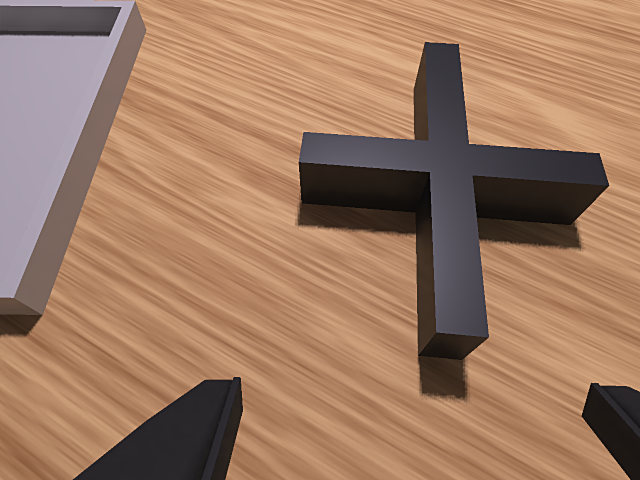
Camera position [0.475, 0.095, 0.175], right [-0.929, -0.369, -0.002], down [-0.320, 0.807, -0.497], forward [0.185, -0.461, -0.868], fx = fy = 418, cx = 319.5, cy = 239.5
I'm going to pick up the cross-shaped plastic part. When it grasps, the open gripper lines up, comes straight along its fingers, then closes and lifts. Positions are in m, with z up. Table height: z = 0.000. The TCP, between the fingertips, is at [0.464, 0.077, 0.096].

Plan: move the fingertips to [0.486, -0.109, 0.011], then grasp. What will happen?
It's held firmly, and lifts cleanly.
